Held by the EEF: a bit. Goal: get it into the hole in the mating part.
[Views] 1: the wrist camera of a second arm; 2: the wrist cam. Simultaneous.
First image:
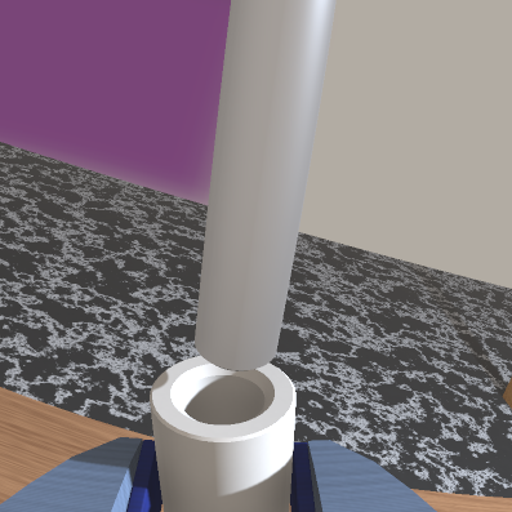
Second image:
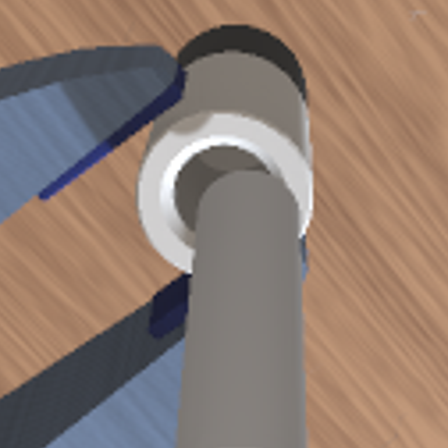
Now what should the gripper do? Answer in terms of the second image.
Swing the bit's rear end 9° nearer to the camera, pivoting on its leading end. Move the bit 3 mm to the left. Then push it straight in.
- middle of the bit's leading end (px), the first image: (234, 350)
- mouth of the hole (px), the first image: (222, 391)
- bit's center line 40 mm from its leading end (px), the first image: (273, 73)
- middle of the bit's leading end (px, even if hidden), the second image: (248, 212)
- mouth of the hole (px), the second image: (223, 197)
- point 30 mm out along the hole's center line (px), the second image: (213, 286)
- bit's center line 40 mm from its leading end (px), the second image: (242, 403)
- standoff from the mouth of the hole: 6 mm
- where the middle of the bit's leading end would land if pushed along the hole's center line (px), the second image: (249, 197)
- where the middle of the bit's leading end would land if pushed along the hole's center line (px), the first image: (235, 381)
